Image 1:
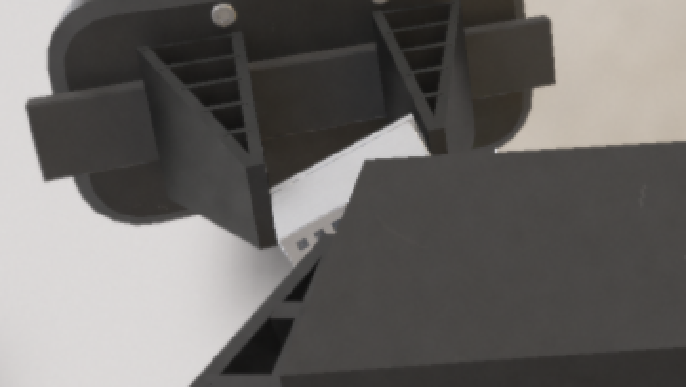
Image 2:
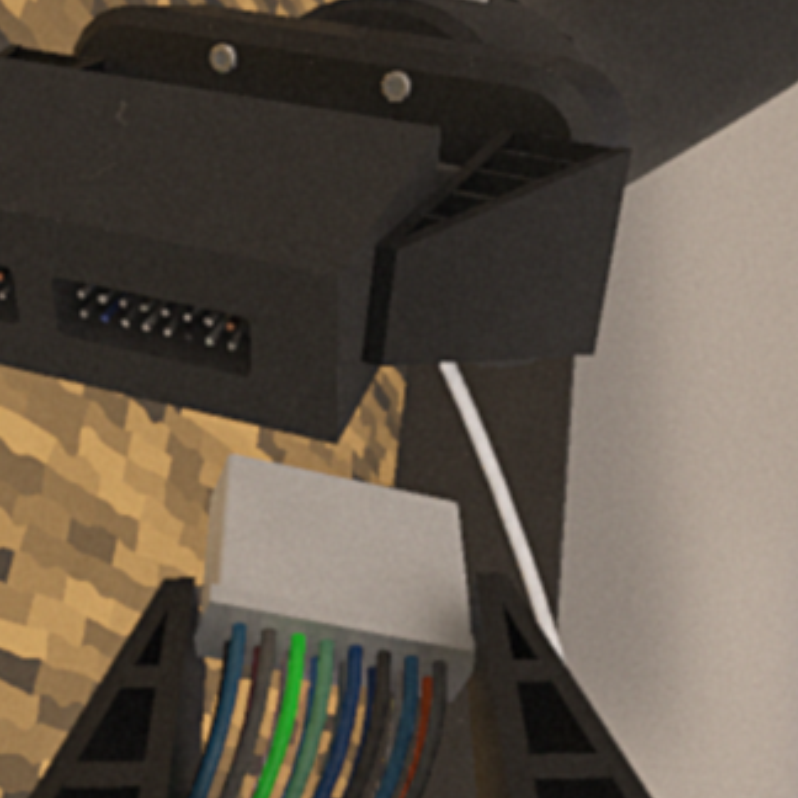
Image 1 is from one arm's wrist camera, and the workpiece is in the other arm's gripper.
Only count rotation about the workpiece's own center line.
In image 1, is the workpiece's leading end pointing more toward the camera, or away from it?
Toward

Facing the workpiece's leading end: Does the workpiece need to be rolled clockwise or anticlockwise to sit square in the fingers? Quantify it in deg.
19 degrees clockwise

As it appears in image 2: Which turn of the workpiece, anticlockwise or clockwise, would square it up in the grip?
Anticlockwise
